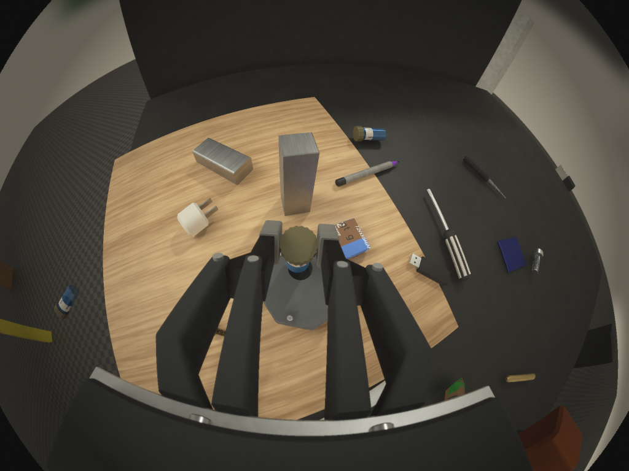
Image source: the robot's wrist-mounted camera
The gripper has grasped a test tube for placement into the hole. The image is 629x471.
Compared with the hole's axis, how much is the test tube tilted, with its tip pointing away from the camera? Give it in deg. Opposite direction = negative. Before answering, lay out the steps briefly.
If it were straight, the test tube would be seen about 18° from end-on
It's seen about 13° from end-on
Its top leans 18 - 13 = 5° toward the camera, so its tip points away from the camera
So: 5
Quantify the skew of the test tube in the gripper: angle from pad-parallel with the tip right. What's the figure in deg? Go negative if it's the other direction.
0
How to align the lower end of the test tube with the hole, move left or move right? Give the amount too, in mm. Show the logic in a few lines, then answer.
Tip at x=297, y=261, hole at x=300, y=268
Gap along the axis ≈ 7.5 mm
Pushed straight in, it lands at x=297, y=264
Its miss has a component of 3.4 px left
Scale that way ≈ 1.3 px/mm
Offset = 3.4 / 1.3 = 2.6 mm
So: right, 2.6 mm
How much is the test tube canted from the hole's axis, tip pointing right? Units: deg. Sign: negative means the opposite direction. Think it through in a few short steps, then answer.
Tip at x=297, y=261
30 mm back along its center line: x=298, y=250
If it were straight, that would be at x=298, y=246
The difference has a component of 0.0 px right
At about 1.63 px/mm, that's 0.0 / 1.63 = 0.0 mm
Its top leans asin(0.0 / 30) = 0° that way
So: 0
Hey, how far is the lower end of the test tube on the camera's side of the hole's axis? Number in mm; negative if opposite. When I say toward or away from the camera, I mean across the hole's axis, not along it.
-2.8
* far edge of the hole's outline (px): x=301, y=256
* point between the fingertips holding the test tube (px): x=299, y=236
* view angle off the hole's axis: 17 deg
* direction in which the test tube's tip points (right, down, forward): [-0.10, 0.32, 0.94]
